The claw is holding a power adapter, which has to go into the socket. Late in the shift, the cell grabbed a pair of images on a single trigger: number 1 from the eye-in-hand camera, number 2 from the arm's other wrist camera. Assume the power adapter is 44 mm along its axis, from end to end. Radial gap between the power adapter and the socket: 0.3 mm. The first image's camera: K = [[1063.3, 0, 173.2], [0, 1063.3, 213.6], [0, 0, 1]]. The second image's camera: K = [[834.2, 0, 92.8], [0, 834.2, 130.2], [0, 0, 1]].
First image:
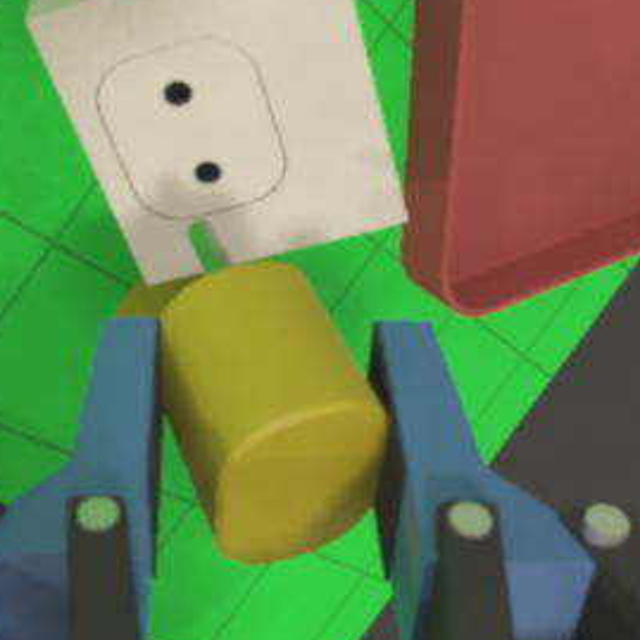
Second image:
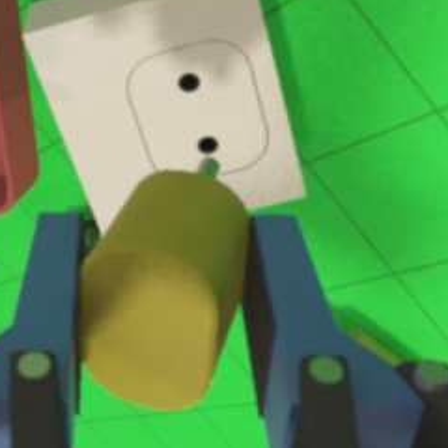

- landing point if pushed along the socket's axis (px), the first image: (196, 137)
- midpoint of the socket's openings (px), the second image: (198, 114)
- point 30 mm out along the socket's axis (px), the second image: (206, 181)

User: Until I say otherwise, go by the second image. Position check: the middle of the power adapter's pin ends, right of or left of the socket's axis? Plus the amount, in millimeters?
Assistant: left, 0.4 mm
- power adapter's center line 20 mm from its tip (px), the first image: (240, 360)
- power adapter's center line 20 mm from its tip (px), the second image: (181, 255)
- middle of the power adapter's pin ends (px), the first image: (197, 271)

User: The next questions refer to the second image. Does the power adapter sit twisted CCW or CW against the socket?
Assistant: It sits twisted 18° CW.

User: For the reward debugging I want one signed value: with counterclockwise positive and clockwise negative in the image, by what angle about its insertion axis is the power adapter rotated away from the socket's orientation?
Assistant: -18°
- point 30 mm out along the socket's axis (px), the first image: (194, 231)
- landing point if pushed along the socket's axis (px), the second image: (196, 112)
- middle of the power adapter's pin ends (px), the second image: (207, 204)

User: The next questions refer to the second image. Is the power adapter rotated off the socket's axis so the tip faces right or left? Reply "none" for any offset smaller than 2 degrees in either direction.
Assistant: right

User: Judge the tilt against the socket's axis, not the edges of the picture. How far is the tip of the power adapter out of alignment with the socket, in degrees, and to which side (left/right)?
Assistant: 17 degrees, right
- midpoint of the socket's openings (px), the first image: (193, 134)
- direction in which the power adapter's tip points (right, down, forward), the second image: [0.36, -0.42, 0.83]

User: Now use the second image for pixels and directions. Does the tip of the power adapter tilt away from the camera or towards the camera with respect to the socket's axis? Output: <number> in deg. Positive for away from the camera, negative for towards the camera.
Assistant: +7

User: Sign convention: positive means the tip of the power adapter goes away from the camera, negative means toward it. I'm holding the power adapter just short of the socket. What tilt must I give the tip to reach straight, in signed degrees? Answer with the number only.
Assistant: -7
